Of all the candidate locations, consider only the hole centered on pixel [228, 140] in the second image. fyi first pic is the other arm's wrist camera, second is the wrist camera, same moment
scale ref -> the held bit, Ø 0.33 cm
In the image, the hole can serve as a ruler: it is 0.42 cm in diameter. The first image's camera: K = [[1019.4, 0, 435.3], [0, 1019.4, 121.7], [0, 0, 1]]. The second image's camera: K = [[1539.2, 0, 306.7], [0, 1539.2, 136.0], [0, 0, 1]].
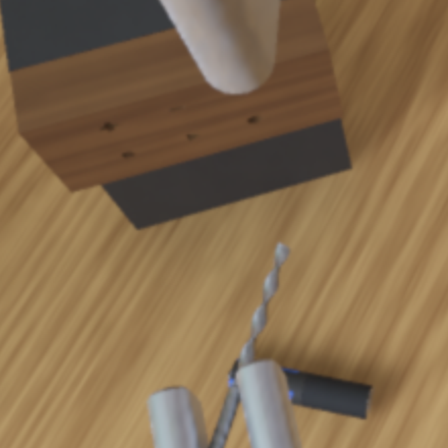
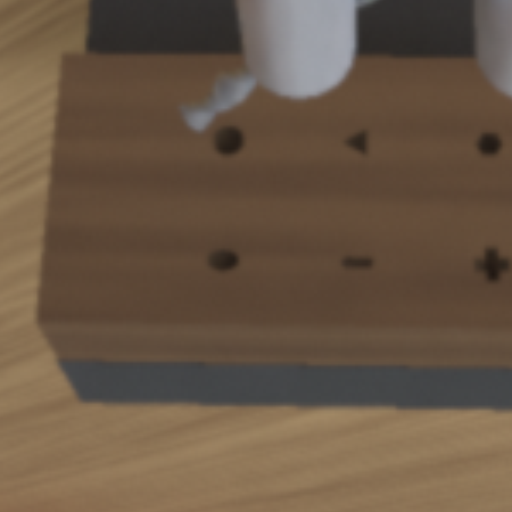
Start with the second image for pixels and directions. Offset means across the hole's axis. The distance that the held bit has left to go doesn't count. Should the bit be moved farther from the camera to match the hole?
Yes

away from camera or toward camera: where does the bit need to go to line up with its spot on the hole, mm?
away from camera, 16.2 mm

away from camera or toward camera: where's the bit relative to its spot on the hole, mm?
toward camera, 16.2 mm

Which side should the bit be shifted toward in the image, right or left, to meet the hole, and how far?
Right, 3.7 mm

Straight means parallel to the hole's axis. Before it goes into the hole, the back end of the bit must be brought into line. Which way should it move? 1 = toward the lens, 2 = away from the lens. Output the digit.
2

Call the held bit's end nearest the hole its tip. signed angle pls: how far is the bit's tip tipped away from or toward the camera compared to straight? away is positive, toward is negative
+8°

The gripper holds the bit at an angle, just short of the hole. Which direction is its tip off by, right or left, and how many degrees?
Left, 31 degrees
